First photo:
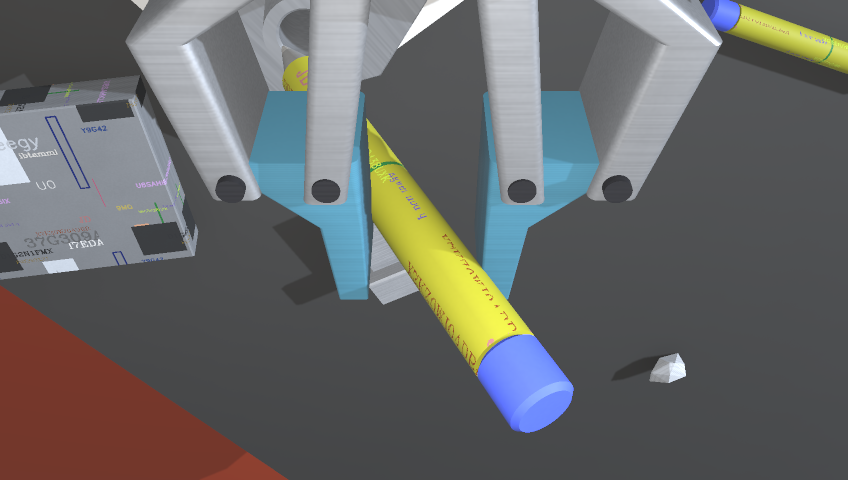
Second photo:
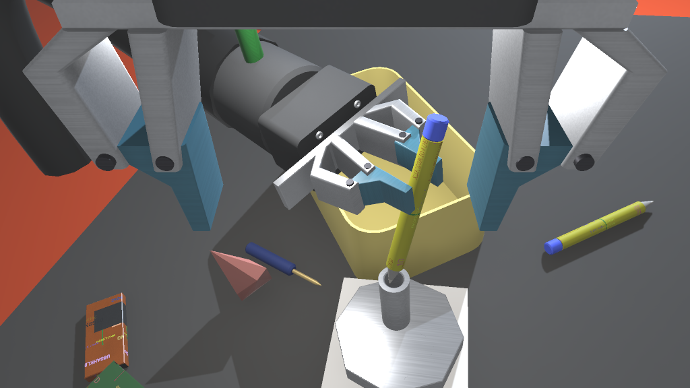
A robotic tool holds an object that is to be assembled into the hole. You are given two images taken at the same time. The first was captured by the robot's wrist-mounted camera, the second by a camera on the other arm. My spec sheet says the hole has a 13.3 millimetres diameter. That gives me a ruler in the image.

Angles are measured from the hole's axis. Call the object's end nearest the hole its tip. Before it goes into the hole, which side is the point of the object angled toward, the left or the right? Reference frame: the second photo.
It's angled toward the left.
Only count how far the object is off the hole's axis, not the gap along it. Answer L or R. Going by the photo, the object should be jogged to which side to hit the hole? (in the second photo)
R
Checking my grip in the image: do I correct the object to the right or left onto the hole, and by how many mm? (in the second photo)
Right, 3.0 mm
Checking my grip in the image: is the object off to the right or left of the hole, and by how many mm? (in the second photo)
Left, 3.0 mm
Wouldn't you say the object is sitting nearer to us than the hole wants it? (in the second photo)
Yes
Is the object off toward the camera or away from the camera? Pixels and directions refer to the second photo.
toward the camera
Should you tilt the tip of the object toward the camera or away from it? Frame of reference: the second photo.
away
